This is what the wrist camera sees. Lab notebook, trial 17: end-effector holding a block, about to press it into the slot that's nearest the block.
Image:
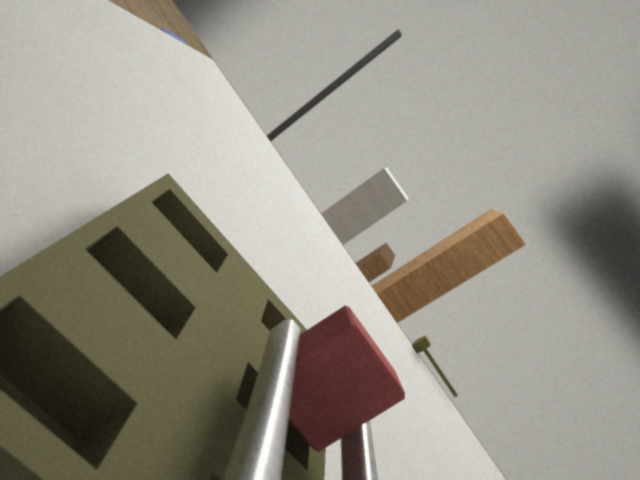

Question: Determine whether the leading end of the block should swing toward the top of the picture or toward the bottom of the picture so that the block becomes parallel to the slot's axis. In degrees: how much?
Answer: Up, 1 degree
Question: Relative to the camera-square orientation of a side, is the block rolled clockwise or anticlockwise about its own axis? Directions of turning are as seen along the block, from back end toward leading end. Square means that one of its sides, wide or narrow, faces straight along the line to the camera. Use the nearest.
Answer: Anticlockwise
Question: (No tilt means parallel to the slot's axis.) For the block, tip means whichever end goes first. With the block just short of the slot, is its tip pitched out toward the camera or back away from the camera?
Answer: Out toward the camera
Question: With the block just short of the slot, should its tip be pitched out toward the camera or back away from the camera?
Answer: Back away from the camera
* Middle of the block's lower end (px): (287, 406)
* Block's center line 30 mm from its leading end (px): (368, 354)
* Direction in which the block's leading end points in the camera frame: [-0.83, 0.55, 0.08]
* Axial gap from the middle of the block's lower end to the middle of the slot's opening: 4 mm
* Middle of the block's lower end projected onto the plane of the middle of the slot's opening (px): (276, 412)
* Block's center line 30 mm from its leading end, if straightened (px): (366, 358)
